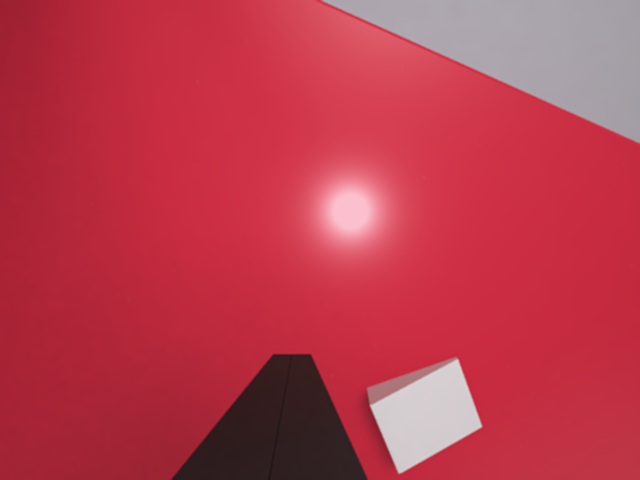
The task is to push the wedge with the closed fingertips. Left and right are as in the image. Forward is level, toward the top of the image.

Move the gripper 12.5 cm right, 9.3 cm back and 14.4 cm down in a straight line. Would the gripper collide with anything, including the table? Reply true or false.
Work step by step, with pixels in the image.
Path of the gripper's tip: [292, 363] to [494, 379]
Height above the table: 15.4 cm to 1.0 cm
Nothing is in the way.
Answer: false
